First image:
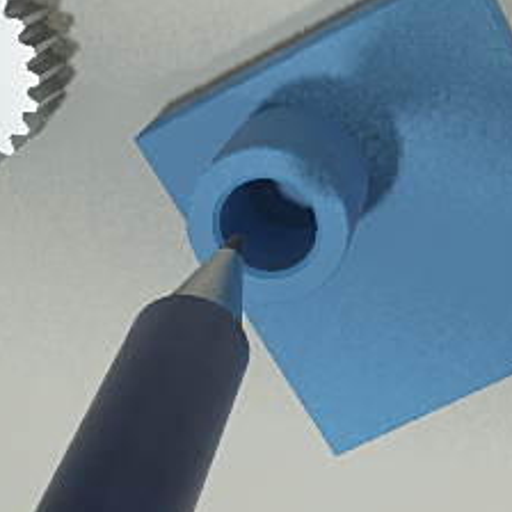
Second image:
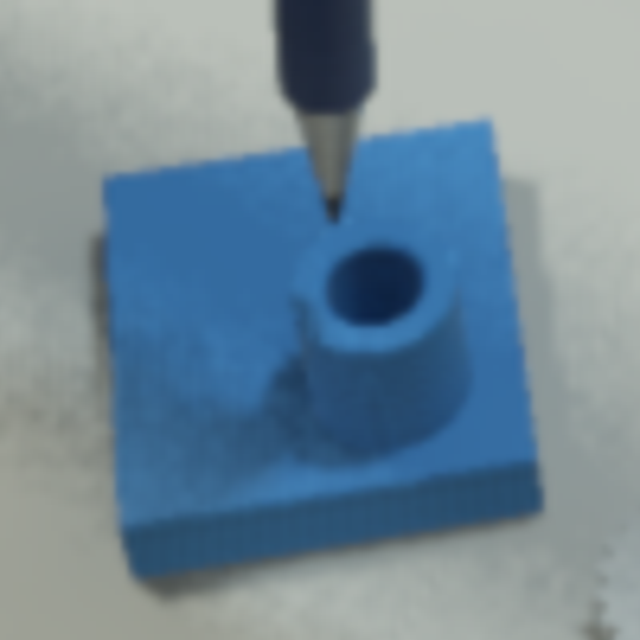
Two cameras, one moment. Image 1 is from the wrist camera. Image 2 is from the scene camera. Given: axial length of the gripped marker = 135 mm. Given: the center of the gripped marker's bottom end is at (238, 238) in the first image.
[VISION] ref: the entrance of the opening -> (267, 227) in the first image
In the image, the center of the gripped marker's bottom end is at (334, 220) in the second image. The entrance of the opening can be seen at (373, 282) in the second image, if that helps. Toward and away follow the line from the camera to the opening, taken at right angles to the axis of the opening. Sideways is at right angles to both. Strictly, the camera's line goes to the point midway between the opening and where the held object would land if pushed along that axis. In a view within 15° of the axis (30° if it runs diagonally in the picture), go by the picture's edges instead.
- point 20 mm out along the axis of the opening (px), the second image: (360, 212)
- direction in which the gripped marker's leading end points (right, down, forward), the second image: [-0.06, 0.80, 0.59]
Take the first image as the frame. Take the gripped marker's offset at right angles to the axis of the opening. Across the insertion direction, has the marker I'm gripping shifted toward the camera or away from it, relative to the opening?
It has shifted toward the camera.
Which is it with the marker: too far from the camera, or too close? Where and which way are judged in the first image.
Too close to the camera, 6.6 mm.
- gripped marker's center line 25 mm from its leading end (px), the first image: (201, 321)
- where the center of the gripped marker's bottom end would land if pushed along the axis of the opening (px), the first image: (268, 187)
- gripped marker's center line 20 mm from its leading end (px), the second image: (330, 133)
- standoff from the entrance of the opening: 26.8 mm
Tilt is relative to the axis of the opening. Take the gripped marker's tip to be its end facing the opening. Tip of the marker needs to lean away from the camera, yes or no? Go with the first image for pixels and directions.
Yes
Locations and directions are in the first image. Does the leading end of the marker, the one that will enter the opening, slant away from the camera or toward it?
toward
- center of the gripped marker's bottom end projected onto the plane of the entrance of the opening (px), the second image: (352, 314)
